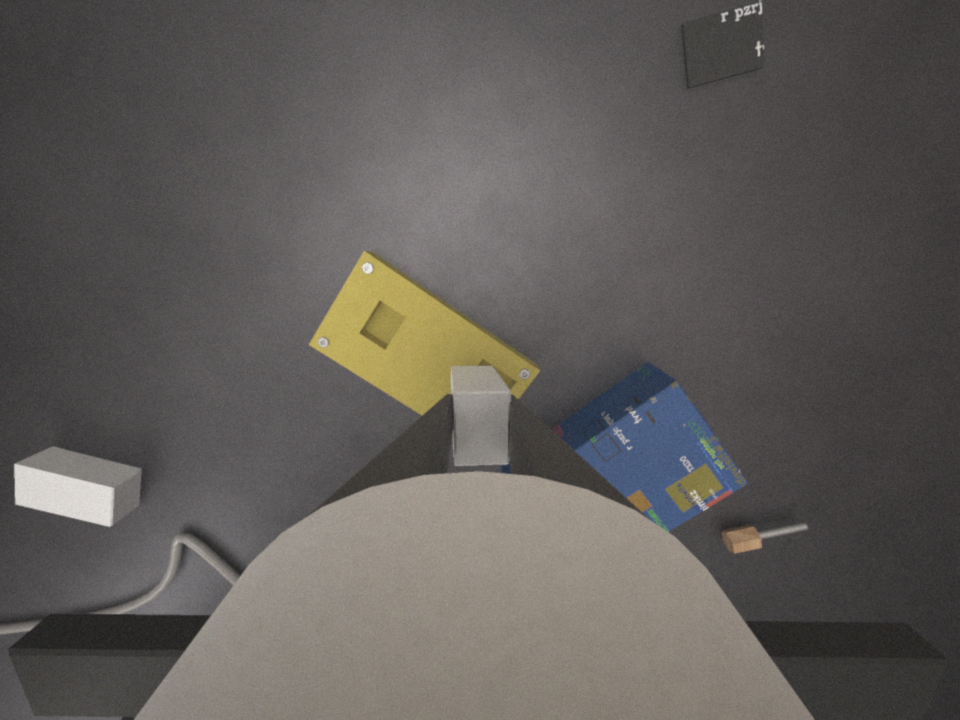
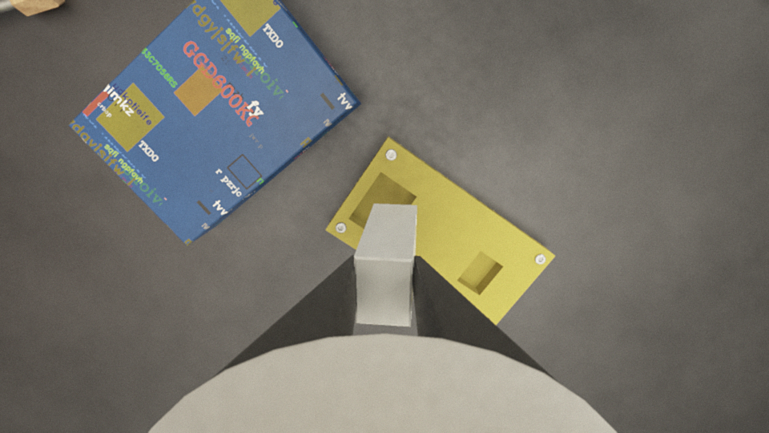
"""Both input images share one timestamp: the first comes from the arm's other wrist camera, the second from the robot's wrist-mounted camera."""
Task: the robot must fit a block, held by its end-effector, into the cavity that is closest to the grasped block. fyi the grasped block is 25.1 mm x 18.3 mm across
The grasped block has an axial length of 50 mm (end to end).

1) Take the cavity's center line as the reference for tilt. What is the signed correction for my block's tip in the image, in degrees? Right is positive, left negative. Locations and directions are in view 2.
-5°
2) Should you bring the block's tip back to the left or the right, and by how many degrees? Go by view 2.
The left, 5°
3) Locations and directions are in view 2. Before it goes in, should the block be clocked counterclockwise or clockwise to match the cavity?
clockwise
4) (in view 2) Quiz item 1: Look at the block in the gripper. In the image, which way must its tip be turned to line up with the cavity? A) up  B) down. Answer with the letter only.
B
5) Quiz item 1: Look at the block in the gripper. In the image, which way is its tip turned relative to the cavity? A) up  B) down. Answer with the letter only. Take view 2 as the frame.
A
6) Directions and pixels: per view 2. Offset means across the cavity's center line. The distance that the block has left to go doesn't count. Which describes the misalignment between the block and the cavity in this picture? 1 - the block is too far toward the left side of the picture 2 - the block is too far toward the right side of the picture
2
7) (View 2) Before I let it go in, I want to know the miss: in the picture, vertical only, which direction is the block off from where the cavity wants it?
Down
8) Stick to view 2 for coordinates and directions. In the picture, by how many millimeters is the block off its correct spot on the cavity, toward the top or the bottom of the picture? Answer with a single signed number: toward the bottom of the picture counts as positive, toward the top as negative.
+6 mm
